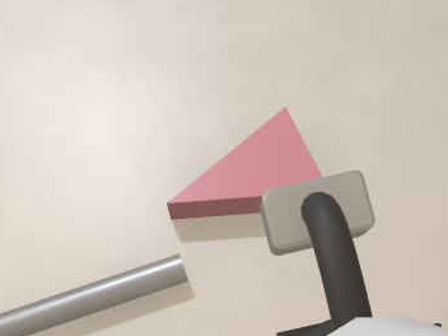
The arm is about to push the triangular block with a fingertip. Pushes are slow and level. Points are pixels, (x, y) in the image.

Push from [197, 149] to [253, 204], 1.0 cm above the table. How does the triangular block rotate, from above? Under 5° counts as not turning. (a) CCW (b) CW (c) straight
a
